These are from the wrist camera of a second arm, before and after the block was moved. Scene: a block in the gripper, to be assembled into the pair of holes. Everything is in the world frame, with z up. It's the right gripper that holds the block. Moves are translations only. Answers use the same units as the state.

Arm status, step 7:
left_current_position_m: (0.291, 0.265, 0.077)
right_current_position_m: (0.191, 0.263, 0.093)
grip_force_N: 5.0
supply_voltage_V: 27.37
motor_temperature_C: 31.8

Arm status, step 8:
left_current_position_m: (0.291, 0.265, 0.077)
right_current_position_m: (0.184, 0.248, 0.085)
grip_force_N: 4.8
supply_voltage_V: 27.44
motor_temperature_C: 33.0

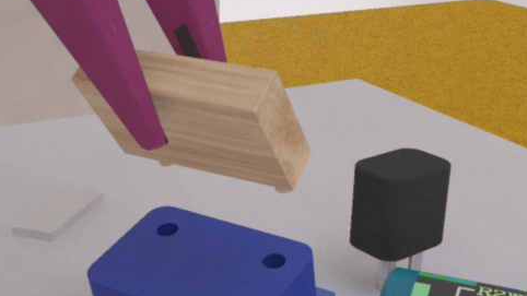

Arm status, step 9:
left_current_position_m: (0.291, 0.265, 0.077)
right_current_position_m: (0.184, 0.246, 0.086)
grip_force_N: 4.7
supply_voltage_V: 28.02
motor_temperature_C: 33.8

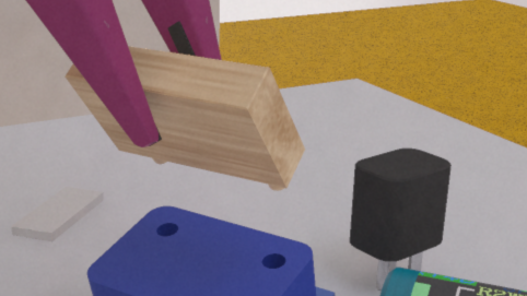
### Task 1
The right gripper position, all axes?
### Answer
(0.184, 0.246, 0.086)
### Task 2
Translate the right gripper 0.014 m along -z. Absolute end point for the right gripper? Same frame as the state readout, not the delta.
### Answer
(0.184, 0.246, 0.072)
